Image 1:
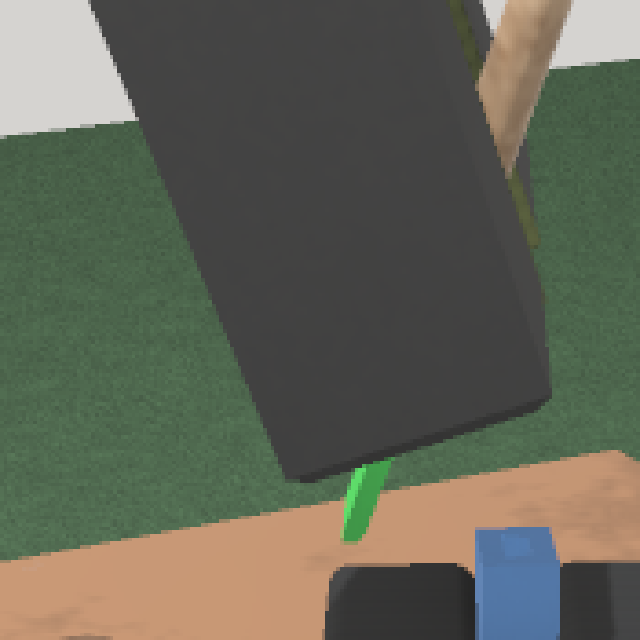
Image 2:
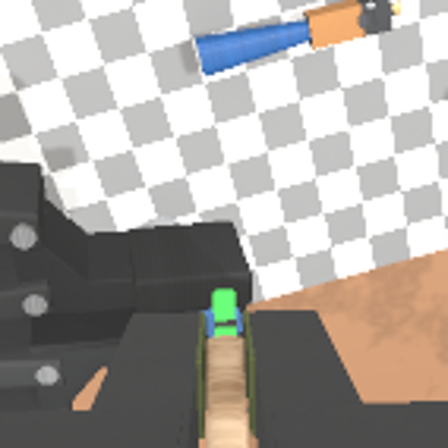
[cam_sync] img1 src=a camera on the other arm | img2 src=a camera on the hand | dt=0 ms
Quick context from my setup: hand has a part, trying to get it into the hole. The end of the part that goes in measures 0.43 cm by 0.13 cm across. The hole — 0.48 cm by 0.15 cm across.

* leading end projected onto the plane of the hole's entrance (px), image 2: (223, 288)

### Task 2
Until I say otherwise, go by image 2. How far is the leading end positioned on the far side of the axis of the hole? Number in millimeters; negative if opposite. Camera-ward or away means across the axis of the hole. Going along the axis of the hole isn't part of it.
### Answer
-9

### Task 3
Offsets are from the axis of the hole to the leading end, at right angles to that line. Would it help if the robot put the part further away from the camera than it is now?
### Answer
Yes
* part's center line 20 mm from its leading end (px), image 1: (468, 201)

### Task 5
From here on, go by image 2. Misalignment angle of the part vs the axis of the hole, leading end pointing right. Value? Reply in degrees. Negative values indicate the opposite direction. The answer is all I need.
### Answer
+16
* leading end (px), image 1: (350, 532)
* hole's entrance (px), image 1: (516, 545)
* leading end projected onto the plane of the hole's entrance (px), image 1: (350, 549)
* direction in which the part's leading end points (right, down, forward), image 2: [-0.03, -0.80, 0.60]
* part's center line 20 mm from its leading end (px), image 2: (226, 370)

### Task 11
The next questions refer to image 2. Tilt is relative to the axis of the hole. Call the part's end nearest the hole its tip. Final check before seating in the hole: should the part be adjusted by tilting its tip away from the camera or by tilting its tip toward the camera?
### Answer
It should be adjusted by tilting its tip 15° away from the camera.
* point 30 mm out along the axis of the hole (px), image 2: (259, 411)
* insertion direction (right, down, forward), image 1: [0.04, 0.92, 0.39]

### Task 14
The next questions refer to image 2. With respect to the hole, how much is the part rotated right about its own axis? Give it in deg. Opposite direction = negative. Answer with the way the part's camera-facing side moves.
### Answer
0
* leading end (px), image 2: (224, 290)
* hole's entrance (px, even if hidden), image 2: (225, 326)
